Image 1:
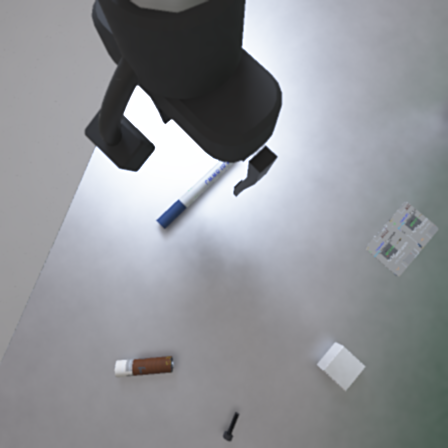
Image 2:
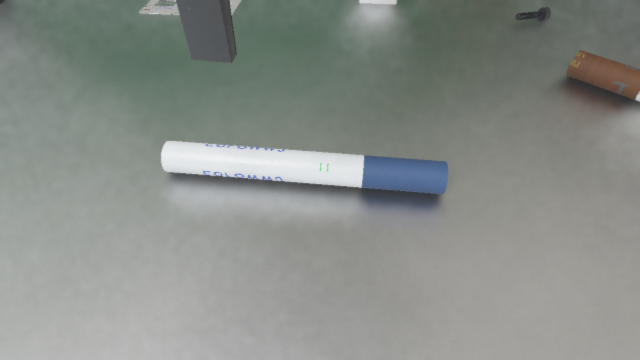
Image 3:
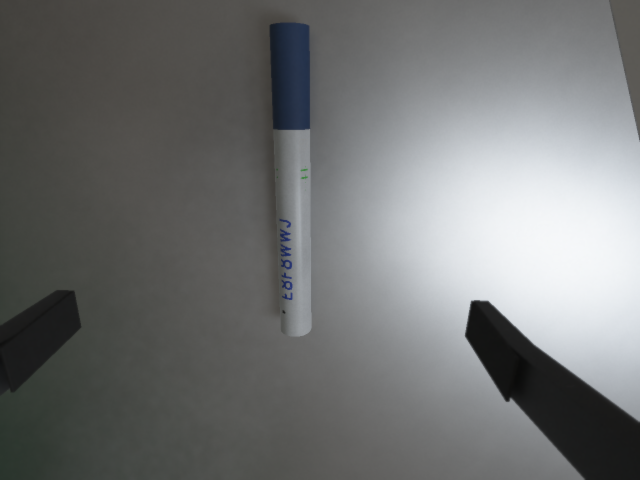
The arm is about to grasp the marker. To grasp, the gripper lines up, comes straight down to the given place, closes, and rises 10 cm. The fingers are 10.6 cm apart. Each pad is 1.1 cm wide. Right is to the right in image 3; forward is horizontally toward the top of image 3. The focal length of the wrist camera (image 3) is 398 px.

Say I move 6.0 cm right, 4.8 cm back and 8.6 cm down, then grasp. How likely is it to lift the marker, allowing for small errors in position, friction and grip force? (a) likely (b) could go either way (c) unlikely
c

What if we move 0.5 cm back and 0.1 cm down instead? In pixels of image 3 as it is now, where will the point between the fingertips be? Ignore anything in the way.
[275, 326]

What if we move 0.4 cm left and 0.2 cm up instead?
[259, 317]

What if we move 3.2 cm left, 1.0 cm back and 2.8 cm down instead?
[192, 298]

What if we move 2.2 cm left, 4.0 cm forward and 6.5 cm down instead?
[230, 141]
